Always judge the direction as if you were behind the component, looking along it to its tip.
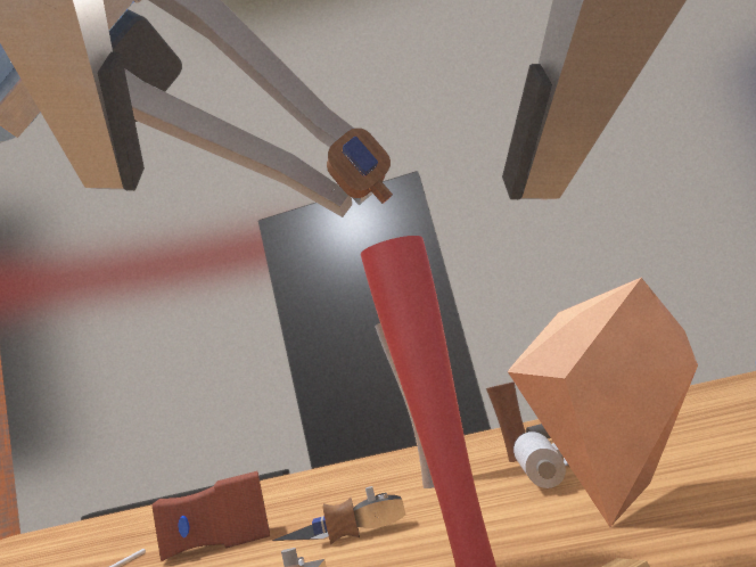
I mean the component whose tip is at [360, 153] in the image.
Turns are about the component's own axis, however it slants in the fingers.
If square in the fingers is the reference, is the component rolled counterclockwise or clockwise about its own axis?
counterclockwise
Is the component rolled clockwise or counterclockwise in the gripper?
counterclockwise
